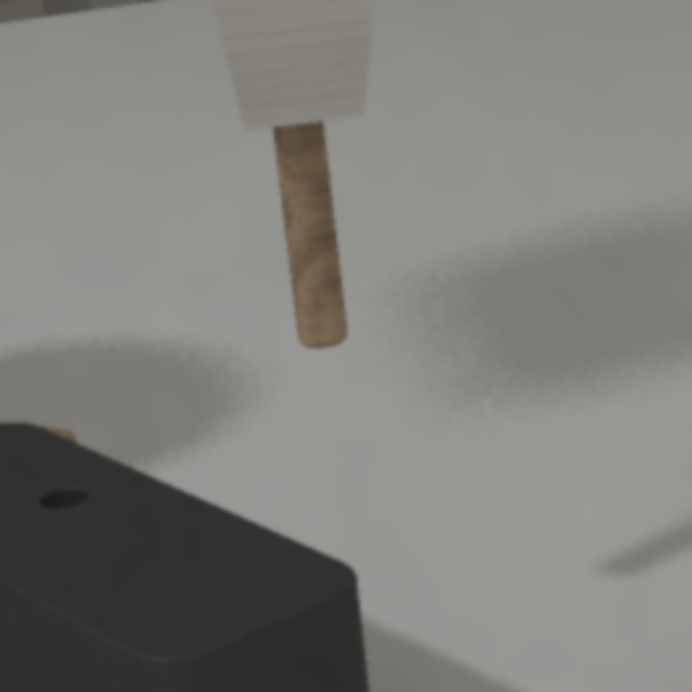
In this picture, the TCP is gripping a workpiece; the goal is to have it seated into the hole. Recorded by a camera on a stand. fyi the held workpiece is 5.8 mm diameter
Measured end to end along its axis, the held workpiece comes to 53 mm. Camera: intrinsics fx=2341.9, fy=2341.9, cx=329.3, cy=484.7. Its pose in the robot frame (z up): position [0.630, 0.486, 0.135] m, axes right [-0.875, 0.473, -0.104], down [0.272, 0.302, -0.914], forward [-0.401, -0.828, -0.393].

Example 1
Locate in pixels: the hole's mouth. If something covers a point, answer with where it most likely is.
(63, 497)
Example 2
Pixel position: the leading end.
(323, 343)
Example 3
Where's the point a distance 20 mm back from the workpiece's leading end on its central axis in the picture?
(303, 172)
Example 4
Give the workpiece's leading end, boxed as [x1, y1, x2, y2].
[305, 338, 342, 348]
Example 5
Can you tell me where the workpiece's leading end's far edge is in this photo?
(322, 339)
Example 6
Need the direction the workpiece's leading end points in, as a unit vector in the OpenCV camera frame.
[0.11, 0.95, 0.29]
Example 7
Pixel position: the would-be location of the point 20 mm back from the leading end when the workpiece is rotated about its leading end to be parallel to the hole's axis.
(305, 176)
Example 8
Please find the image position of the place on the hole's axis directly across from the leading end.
(40, 354)
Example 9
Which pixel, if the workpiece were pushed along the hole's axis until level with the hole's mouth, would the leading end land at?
(340, 489)
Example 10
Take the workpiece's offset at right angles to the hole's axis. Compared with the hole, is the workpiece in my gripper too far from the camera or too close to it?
It's too close to the camera.
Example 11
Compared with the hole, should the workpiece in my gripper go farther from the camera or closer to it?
It should go farther from the camera.
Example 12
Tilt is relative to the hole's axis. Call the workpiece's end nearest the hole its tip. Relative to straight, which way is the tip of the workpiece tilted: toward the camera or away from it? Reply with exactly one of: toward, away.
toward
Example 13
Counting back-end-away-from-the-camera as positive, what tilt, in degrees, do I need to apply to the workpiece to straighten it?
-6 degrees
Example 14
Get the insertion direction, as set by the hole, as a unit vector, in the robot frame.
[0.00, 0.00, -1.00]
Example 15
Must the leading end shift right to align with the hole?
no
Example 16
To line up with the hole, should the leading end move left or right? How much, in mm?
left, 33 mm
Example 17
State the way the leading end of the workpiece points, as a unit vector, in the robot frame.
[0.04, 0.10, -0.99]
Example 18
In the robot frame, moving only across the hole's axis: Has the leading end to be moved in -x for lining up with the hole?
no
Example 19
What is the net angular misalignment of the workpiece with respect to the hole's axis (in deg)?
6°
